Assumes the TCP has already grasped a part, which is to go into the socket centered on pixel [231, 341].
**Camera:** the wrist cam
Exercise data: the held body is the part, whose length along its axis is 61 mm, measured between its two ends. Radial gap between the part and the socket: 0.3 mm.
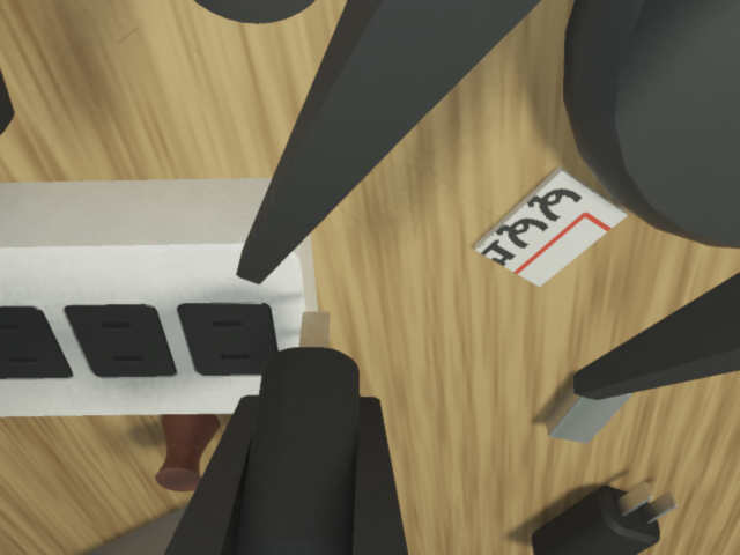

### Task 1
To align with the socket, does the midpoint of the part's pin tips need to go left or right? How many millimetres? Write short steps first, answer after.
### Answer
Tip at x=317, y=330, socket at x=231, y=341
Gap along the axis ≈ 7.6 mm
Pushed straight in, it lands at x=319, y=307
Its miss has a component of 83.1 px right
Scale that way ≈ 4.05 px/mm
Offset = 83.1 / 4.05 = 20.5 mm
Answer: left, 20.5 mm
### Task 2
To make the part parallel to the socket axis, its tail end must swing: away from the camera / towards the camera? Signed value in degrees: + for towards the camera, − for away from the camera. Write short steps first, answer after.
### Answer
If it were straight, the part would be seen about 48° from end-on
It's seen about 49° from end-on
Its tail end leans 49 - 48 = 1° away from the camera, so its tip points towards the camera
Answer: 1
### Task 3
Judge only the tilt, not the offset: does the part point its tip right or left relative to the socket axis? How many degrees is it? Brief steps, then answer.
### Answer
Tip at x=317, y=330
50 mm back along its center line: x=300, y=534
If it were straight, that would be at x=305, y=533
The difference has a component of 4.0 px left
At about 5.39 px/mm, that's 4.0 / 5.39 = 0.7 mm
Its tail end leans asin(0.7 / 50) = 1° that way, so its tip points right
Answer: right, 1°
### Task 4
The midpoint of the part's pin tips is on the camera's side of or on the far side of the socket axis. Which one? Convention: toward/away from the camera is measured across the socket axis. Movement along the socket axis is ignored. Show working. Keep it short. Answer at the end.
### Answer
Tip at x=317, y=330, socket at x=231, y=341
Gap along the axis ≈ 7.6 mm
Pushed straight in, it lands at x=319, y=307
Its miss has a component of 43.9 px towards the camera
Scale that way ≈ 2.69 px/mm
Offset = 43.9 / 2.69 = 16.3 mm
Answer: camera's side
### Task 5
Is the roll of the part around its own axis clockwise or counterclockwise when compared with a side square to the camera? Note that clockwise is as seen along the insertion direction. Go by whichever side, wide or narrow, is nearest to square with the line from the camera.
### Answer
counterclockwise
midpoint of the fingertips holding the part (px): x=311, y=402
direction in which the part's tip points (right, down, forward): [0.01, -0.70, 0.71]
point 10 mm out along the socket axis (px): x=225, y=372
